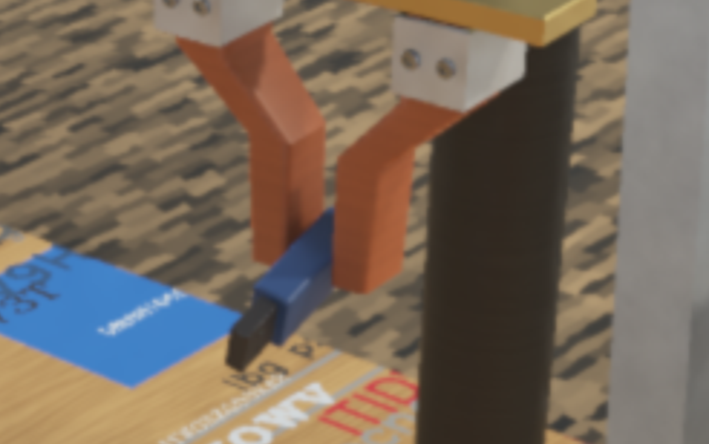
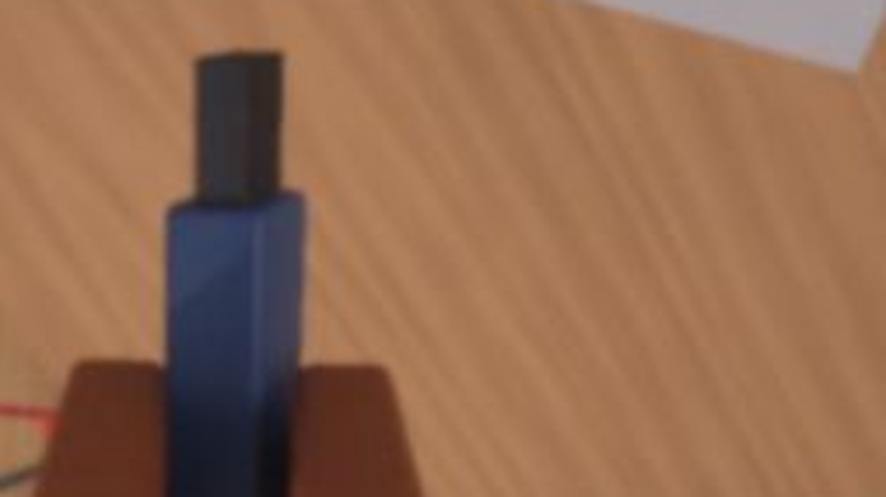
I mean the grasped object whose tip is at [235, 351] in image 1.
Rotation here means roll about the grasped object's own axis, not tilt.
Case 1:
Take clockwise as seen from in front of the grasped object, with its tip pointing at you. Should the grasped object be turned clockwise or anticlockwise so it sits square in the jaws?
anticlockwise
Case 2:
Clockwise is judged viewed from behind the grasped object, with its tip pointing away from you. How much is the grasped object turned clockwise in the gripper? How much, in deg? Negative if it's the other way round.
-17
